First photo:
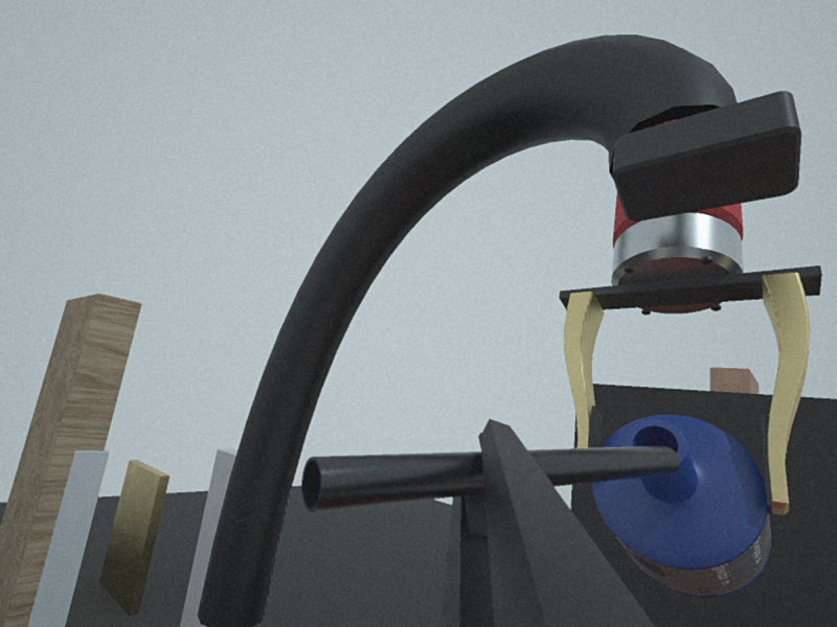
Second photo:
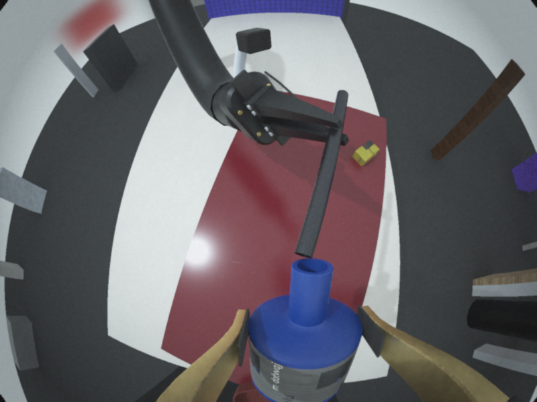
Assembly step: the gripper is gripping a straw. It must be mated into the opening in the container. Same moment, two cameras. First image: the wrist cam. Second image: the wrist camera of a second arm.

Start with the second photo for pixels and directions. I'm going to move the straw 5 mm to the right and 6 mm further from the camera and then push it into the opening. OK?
Not yet. That move goes the wrong way. Tilt the straw's rear end 13° to the left and 31° nearer to the camera, pivoting on its leading end. Shift the straw 5 mm to the right and 6 mm nearer to the camera. Then slide it straight in.

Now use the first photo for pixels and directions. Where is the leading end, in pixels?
(664, 460)

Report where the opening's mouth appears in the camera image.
(654, 444)

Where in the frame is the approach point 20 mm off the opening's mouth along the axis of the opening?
(644, 419)

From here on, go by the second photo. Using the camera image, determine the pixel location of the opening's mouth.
(312, 265)

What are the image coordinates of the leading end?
(303, 255)

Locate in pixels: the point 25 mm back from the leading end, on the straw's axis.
(315, 212)

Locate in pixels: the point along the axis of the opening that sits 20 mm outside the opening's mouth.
(315, 226)

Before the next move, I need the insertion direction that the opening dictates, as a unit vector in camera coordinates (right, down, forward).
[-0.02, 0.99, 0.12]

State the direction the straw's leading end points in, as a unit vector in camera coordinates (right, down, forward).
[-0.33, 0.88, -0.34]

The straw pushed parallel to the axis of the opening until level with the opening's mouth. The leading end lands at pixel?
(302, 260)

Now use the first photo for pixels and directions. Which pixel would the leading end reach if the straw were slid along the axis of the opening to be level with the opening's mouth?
(665, 463)
